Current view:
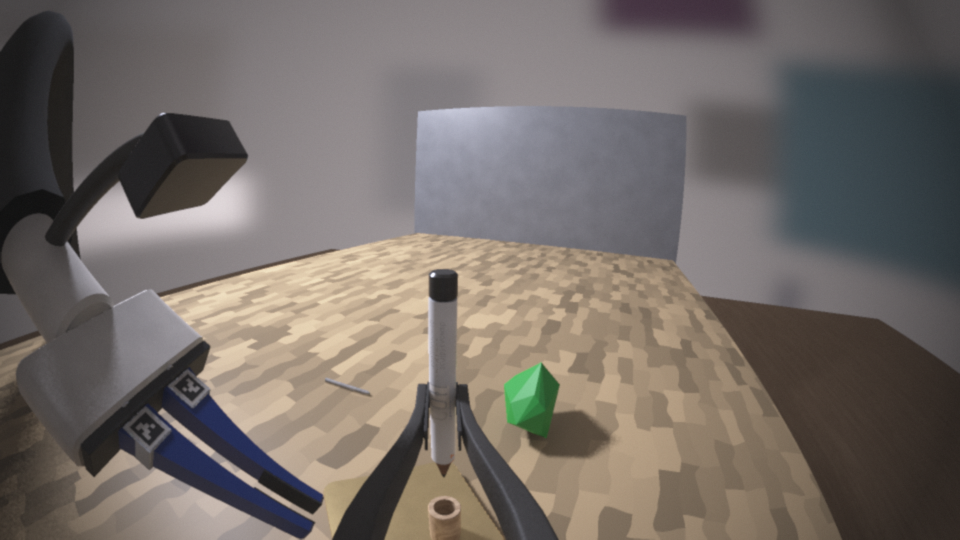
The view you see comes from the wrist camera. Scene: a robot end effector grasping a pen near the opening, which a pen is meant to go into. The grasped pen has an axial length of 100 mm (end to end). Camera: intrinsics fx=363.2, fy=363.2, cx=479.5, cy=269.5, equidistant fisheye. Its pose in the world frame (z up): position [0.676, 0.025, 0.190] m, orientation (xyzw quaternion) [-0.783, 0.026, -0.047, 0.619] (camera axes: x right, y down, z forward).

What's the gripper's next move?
It's lined up and straight, so slide it straight in.

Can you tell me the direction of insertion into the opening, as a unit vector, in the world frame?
[0.00, 0.00, -1.00]

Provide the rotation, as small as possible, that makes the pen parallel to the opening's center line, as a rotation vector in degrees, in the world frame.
[0, 0, 0]

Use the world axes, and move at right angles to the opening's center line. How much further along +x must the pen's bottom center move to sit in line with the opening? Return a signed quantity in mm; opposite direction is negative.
0

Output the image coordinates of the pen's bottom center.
(443, 476)

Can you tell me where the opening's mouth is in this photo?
(444, 507)

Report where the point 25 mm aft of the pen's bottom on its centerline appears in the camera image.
(443, 438)

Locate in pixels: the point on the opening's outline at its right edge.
(455, 507)

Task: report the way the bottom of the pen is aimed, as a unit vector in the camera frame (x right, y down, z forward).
[-0.04, 0.97, 0.23]

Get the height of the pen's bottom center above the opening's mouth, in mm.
24

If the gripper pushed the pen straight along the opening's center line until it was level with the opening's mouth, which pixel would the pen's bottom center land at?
(444, 507)
